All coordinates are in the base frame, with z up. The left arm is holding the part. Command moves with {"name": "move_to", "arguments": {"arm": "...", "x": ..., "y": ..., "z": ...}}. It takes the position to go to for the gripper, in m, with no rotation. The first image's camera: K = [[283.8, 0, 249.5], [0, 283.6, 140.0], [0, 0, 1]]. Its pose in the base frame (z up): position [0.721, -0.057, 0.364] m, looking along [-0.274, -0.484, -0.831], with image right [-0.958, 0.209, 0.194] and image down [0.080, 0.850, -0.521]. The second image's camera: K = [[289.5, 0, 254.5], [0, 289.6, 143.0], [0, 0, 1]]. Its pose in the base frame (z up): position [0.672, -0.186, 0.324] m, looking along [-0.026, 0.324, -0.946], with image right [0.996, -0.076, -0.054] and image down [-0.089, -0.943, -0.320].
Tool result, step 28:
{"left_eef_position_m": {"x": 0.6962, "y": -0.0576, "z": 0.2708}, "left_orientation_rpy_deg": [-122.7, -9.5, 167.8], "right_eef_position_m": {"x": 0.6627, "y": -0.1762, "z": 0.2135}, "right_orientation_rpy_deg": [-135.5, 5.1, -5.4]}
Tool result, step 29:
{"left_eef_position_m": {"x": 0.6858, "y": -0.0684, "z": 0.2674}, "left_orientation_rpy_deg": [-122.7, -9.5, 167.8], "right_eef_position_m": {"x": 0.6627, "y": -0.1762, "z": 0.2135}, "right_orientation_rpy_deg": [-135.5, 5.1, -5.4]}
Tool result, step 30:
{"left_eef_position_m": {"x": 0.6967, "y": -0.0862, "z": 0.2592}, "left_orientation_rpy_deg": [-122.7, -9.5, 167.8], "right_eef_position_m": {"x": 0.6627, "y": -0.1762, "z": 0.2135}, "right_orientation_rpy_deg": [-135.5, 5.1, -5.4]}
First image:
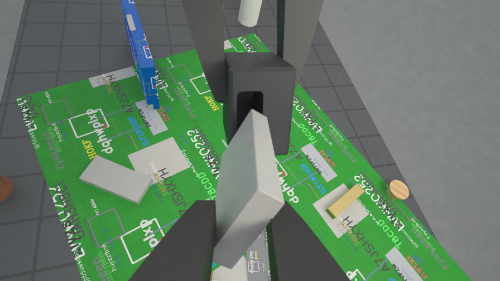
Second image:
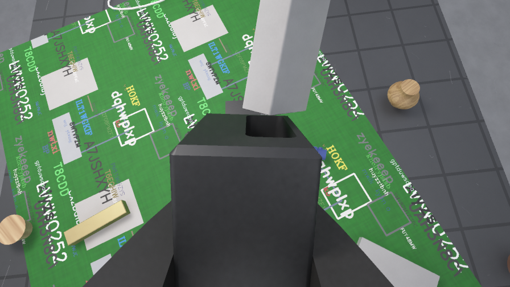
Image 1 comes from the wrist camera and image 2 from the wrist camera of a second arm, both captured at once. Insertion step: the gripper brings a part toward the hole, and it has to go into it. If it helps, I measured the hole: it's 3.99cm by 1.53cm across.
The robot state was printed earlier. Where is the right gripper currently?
{"x": 0.6627, "y": -0.1762, "z": 0.2135}
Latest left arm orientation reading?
[-122.7, -9.5, 167.8]
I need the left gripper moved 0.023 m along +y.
{"name": "move_to", "arguments": {"arm": "left", "x": 0.6967, "y": -0.0632, "z": 0.2592}}
